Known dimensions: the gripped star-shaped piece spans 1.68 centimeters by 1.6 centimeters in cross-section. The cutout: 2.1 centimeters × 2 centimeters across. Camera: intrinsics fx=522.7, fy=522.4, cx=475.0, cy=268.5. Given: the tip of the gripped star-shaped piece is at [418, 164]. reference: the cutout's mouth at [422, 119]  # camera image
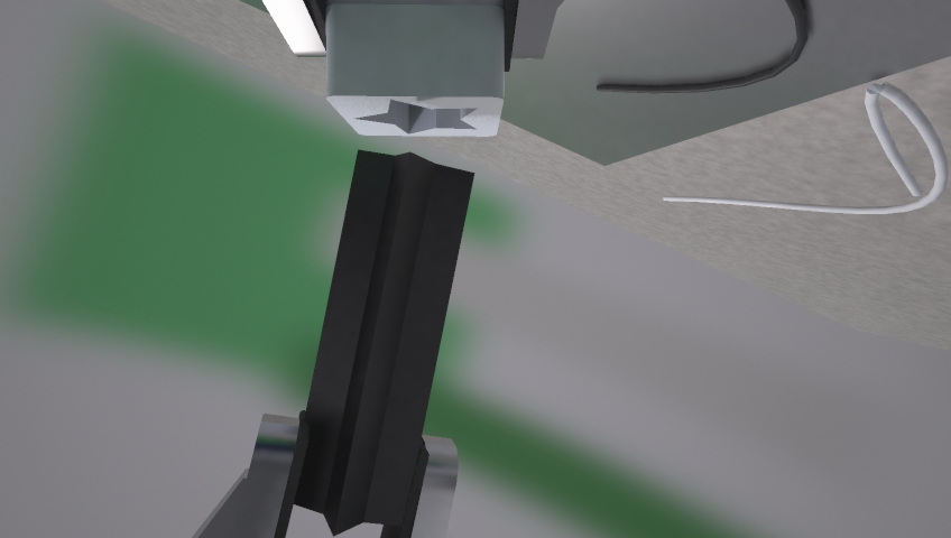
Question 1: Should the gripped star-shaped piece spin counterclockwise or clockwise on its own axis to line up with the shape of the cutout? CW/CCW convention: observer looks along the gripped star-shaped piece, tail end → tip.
Counterclockwise

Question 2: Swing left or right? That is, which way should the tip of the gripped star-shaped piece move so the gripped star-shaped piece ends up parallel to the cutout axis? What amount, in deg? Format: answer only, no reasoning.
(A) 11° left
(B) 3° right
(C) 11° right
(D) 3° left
A

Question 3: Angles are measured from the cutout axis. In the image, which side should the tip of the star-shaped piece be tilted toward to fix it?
Left

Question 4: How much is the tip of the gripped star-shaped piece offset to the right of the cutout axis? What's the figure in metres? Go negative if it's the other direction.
-0.0005

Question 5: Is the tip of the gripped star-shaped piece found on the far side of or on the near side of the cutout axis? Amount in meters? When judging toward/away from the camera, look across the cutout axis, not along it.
Near side, 0.0075 m

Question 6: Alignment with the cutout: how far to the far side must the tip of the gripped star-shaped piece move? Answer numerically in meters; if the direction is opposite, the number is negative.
0.0075
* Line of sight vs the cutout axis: 76°
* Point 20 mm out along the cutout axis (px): [421, 244]
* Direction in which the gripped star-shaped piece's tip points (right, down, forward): [0.20, -0.98, -0.01]
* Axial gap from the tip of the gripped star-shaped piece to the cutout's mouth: 0.0086 m
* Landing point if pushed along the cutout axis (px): [418, 105]
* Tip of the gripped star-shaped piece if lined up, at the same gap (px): [421, 172]
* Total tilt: 11°
